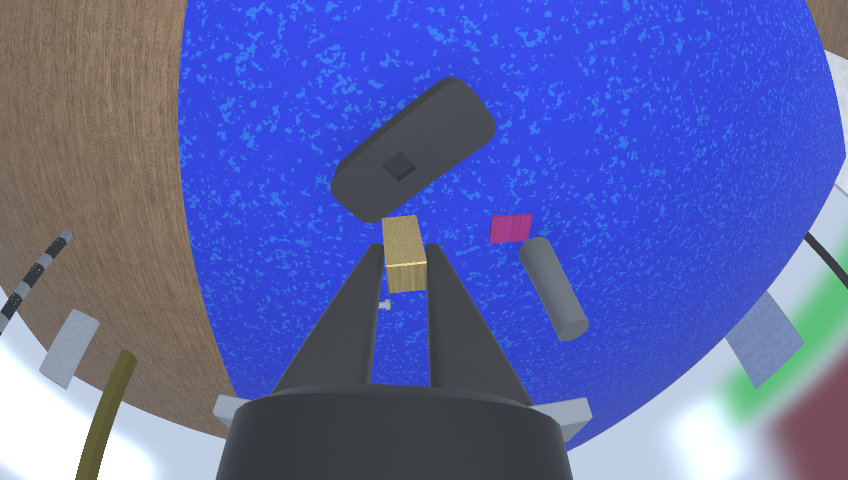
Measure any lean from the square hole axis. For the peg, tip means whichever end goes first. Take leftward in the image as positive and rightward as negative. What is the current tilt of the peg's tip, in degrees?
4°
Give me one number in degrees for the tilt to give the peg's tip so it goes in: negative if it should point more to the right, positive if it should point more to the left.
-4°
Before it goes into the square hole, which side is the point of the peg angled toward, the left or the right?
It's angled toward the left.
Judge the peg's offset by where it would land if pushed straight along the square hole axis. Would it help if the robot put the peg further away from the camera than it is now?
Yes
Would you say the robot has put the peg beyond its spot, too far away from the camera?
No
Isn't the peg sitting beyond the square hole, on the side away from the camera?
No
